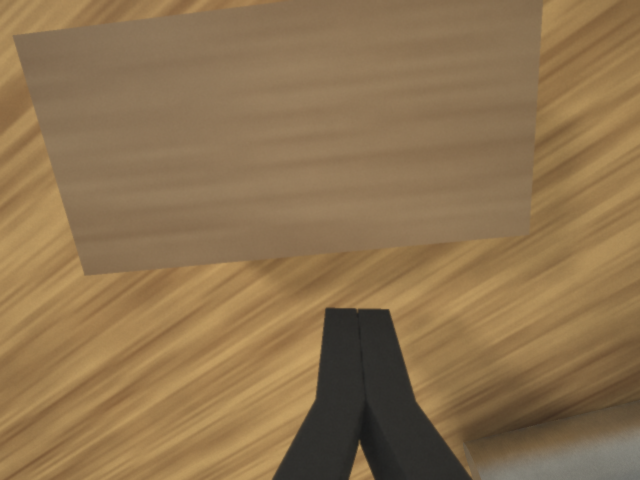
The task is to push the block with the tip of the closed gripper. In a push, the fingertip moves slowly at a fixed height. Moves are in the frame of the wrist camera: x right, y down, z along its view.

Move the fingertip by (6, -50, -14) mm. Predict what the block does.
It slides, and turns counterclockwise by about 25° (seen from above).
